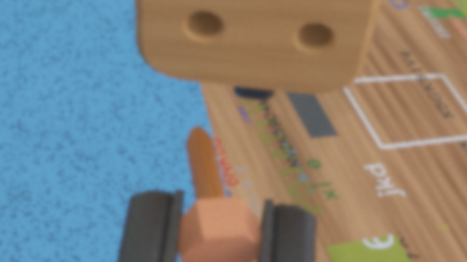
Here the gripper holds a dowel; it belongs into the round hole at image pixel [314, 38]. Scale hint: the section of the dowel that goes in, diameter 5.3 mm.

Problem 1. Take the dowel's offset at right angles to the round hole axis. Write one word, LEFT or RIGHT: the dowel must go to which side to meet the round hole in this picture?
RIGHT
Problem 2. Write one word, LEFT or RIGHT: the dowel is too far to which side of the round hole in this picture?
LEFT
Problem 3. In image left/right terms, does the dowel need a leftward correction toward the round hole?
No
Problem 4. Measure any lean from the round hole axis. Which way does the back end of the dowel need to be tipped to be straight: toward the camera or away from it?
The back end needs to be tipped away from the camera.
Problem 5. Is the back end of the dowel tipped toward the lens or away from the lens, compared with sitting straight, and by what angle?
Toward the lens, 3°
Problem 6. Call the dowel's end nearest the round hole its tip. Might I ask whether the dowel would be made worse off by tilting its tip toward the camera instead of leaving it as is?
No
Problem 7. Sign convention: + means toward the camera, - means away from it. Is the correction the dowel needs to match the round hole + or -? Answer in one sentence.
The correction is +.
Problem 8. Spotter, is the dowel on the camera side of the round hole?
No
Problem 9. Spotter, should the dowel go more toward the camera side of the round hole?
Yes
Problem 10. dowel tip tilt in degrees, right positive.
-15
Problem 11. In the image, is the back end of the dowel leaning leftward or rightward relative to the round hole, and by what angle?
Rightward, 15°
